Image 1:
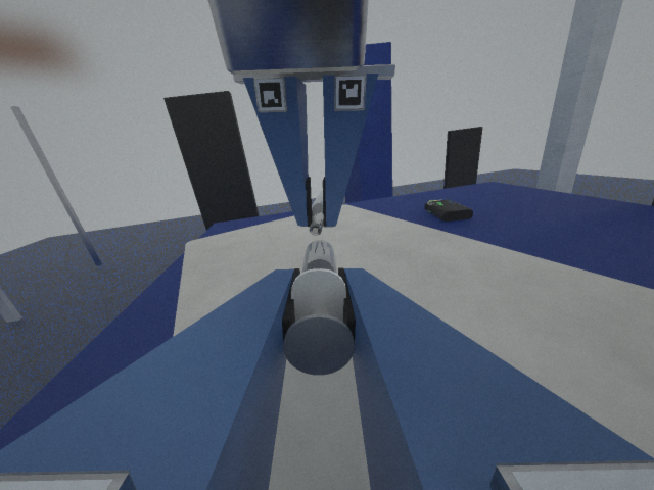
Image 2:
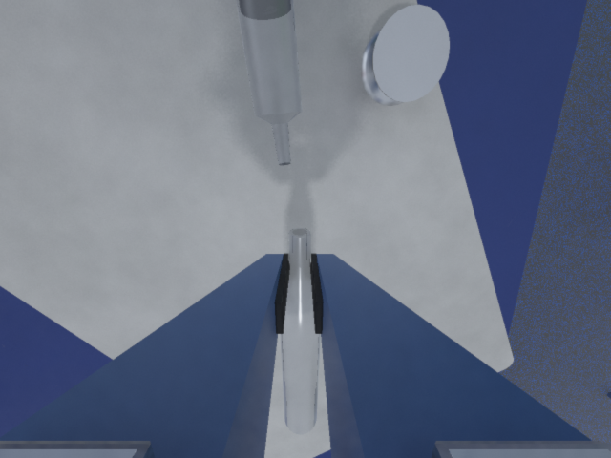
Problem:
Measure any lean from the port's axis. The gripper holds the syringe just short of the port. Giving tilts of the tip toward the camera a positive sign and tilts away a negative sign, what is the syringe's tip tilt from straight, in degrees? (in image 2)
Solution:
-3°
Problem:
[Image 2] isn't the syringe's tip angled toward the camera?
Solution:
no
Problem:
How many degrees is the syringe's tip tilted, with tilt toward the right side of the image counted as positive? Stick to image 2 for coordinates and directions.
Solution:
5°
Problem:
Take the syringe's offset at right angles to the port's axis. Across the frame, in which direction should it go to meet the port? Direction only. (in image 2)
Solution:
right
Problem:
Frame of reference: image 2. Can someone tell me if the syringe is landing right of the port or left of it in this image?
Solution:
It's landing left of it.
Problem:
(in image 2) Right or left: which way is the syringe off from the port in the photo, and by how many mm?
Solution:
Left, 6 mm
